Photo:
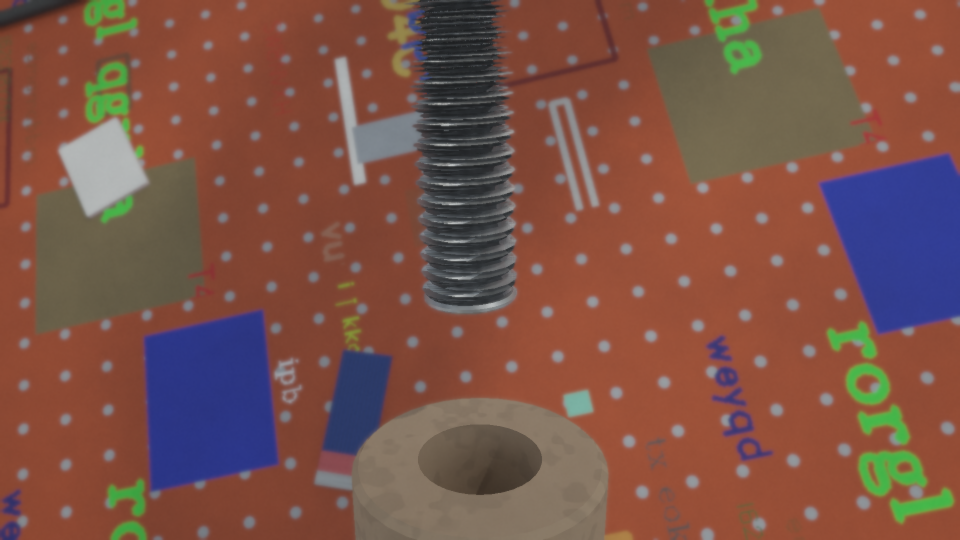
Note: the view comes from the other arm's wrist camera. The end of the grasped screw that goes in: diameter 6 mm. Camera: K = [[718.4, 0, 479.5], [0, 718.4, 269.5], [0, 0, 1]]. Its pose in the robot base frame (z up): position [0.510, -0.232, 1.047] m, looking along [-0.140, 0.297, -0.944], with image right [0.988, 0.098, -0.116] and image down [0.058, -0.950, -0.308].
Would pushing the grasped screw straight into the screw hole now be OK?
Not yet. Swing the grasped screw's back end 2° right, pivoting on its tip. Shift the grasped screw 0.6 mm right and 4.4 mm toward the camera. Then guide it straight in.
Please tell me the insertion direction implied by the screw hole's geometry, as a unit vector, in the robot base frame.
[0.01, -0.80, -0.59]
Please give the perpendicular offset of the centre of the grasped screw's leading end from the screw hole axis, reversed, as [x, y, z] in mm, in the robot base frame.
[1.3, -2.5, 3.4]
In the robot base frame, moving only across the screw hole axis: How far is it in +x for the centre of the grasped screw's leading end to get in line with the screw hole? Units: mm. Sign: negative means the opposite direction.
1.3
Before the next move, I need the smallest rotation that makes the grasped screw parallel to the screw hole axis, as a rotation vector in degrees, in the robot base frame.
[0, 1, -2]
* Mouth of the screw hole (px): (480, 456)
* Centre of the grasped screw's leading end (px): (470, 298)
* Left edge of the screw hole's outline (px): (418, 457)
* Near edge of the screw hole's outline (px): (480, 494)
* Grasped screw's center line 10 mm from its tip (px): (463, 137)
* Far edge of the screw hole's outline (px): (479, 424)
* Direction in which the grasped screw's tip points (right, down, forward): [0.04, 0.95, 0.31]
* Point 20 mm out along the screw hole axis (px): (480, 121)
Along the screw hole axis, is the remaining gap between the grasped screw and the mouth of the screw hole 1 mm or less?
No
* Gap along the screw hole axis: 8.6 mm
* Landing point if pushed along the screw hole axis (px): (470, 419)
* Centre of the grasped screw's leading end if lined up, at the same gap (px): (480, 326)
